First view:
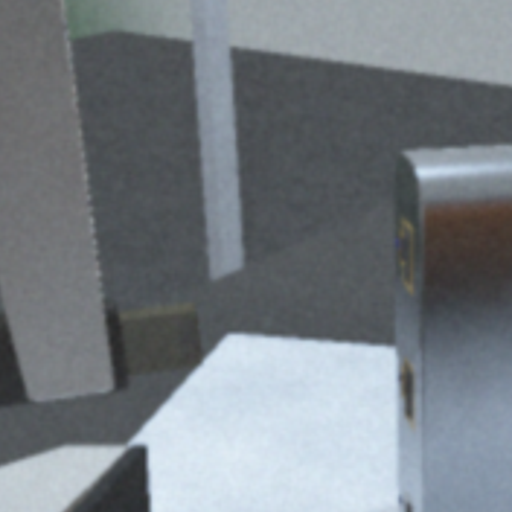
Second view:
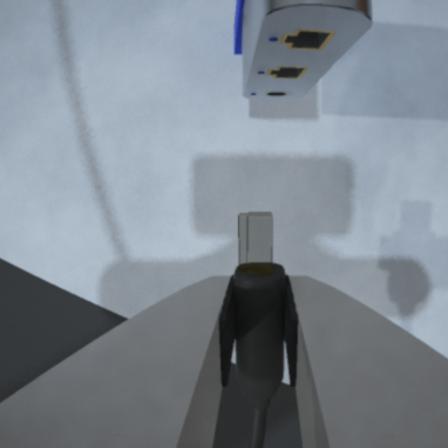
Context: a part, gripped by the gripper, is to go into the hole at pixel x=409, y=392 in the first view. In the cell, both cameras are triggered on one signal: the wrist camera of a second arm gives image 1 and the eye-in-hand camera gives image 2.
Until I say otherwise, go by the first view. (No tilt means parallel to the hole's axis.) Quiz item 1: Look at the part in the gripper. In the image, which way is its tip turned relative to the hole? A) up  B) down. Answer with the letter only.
A
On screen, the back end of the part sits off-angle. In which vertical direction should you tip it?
Up
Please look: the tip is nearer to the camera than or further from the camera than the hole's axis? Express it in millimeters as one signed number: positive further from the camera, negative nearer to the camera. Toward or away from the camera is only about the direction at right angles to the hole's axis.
4.4
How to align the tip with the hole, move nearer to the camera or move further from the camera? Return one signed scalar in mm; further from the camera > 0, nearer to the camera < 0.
-4.4
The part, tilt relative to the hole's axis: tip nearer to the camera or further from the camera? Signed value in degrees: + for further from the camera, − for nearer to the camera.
-1
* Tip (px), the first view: [198, 334]
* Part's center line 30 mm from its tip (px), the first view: [46, 354]
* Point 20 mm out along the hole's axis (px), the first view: [313, 402]
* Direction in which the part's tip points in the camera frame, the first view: [0.96, -0.15, 0.22]
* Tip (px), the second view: [259, 213]
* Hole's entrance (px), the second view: [289, 72]
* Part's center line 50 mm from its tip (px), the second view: [260, 384]
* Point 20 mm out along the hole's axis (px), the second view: [290, 138]
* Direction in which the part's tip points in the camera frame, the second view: [0.00, -0.96, -0.27]
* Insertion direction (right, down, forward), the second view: [-0.01, -0.98, -0.22]
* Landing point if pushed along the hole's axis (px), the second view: [258, 59]
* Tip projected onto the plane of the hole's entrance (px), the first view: [397, 316]
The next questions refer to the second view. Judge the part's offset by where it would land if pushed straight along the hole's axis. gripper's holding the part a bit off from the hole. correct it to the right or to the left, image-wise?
to the right
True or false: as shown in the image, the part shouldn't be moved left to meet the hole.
True
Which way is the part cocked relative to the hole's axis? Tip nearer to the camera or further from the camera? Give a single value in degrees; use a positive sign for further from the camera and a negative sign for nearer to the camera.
-3
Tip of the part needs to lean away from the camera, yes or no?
Yes
